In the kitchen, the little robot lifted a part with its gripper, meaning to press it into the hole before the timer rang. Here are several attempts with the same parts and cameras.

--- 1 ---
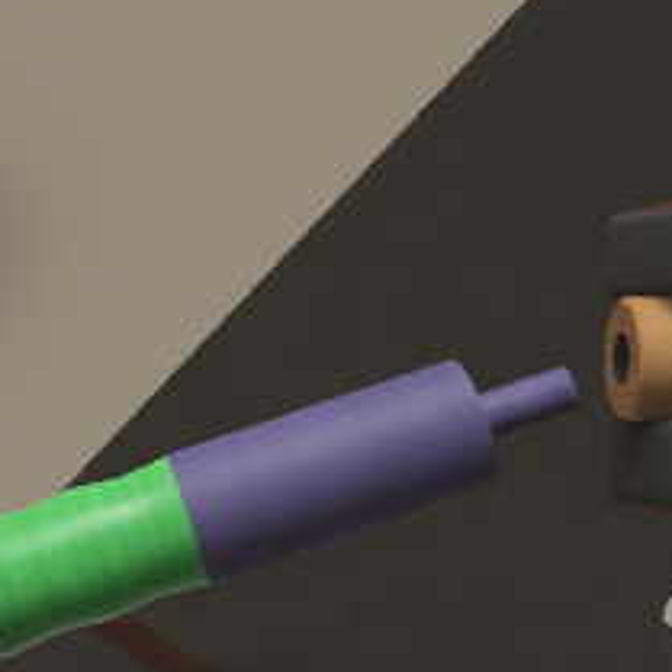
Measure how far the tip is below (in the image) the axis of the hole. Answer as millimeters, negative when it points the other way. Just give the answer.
2.6

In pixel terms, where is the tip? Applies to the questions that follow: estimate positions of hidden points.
(569, 387)

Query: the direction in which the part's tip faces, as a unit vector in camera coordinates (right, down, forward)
[0.91, -0.31, 0.28]

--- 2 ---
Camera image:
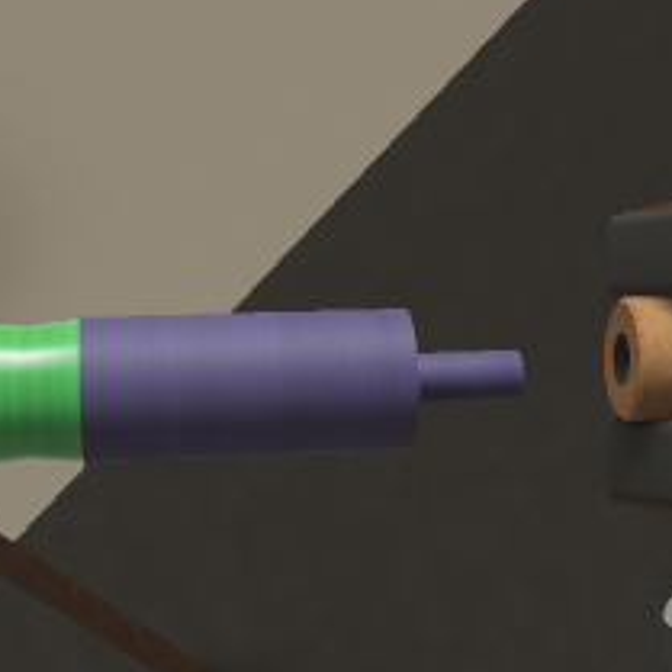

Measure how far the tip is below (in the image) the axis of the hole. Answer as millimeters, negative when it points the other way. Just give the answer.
1.3

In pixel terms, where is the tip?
(518, 374)

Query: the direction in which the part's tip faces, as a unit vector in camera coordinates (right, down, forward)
[0.97, -0.03, 0.25]

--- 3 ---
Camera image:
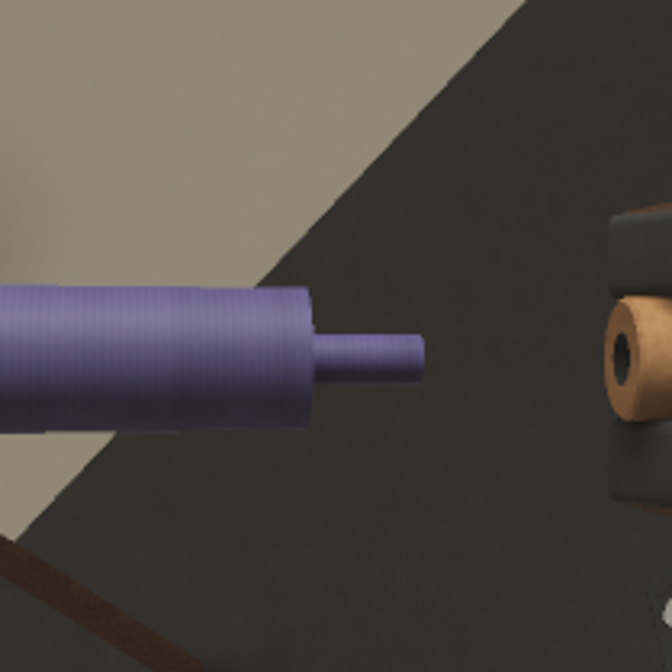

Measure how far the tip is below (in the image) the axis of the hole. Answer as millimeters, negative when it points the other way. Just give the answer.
0.0

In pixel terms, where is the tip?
(420, 359)

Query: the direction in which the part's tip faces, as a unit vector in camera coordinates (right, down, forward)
[0.97, 0.00, 0.26]

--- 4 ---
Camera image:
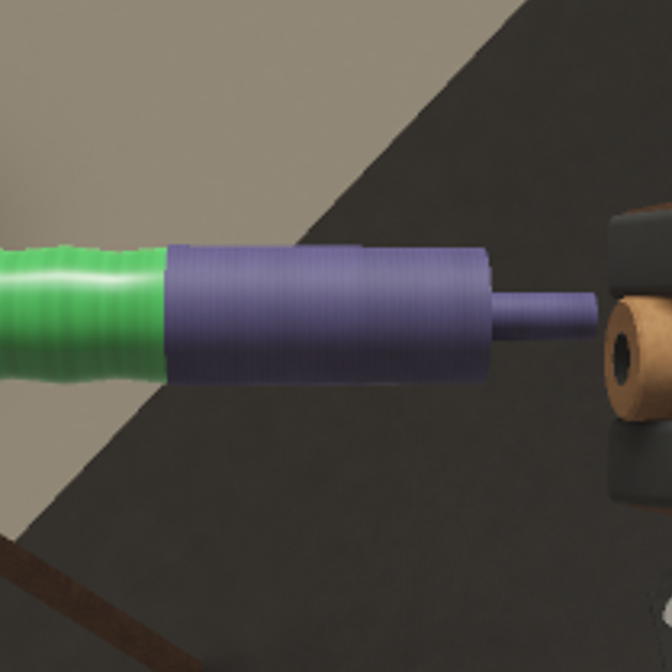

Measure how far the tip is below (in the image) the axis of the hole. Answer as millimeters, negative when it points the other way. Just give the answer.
-3.8

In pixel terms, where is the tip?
(593, 316)

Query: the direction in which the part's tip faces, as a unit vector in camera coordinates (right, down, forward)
[0.99, 0.00, 0.16]

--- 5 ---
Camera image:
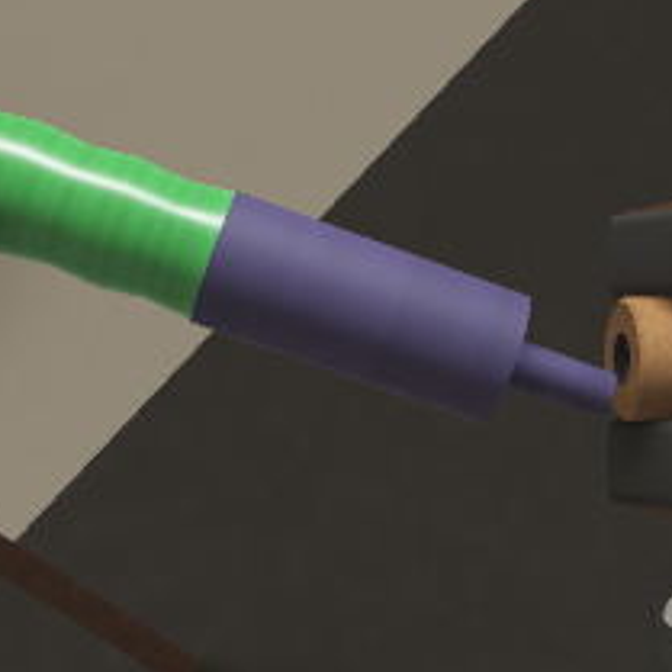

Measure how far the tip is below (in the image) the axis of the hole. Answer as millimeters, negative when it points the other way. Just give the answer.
3.3

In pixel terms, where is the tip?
(607, 396)

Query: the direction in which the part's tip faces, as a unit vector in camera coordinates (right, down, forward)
[0.93, 0.33, 0.17]

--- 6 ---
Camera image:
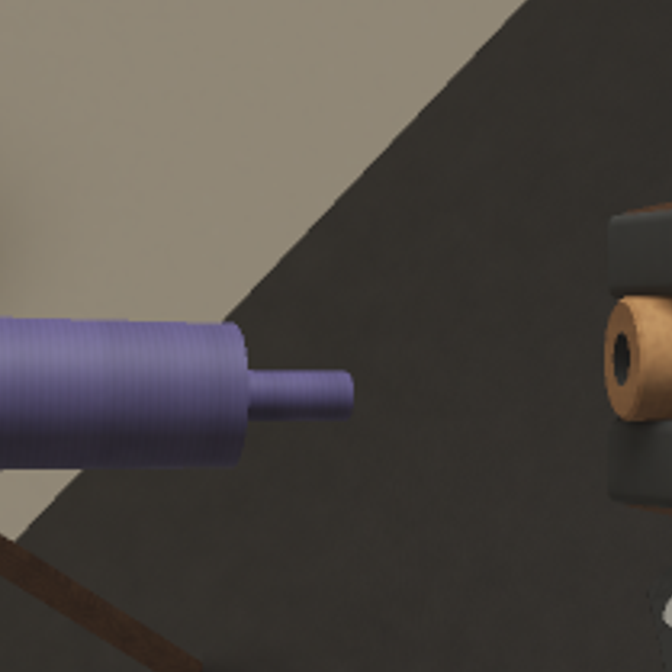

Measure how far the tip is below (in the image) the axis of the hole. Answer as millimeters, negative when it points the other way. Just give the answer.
3.2

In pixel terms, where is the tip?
(347, 396)

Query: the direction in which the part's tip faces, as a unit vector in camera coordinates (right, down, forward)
[0.92, 0.02, 0.40]

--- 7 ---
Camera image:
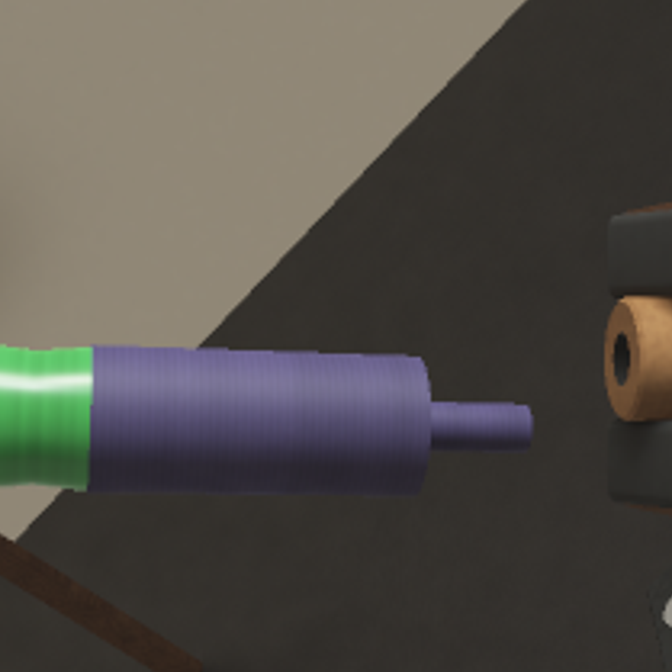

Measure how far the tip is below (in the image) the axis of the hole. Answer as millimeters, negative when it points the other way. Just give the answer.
6.1

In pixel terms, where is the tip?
(525, 428)

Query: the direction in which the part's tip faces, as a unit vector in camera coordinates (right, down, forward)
[0.96, 0.04, 0.28]

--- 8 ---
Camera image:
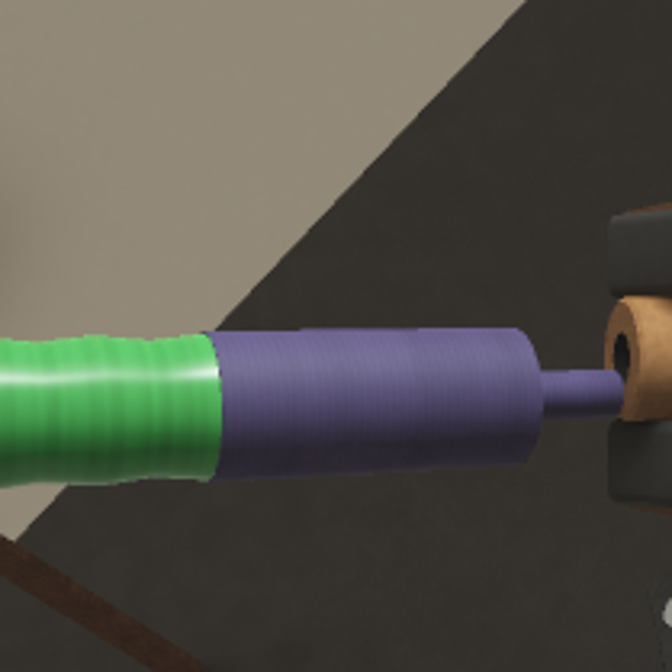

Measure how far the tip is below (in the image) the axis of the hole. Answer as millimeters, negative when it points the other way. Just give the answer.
3.0

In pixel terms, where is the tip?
(613, 393)

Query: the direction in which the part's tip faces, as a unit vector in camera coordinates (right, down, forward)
[0.91, -0.02, 0.42]
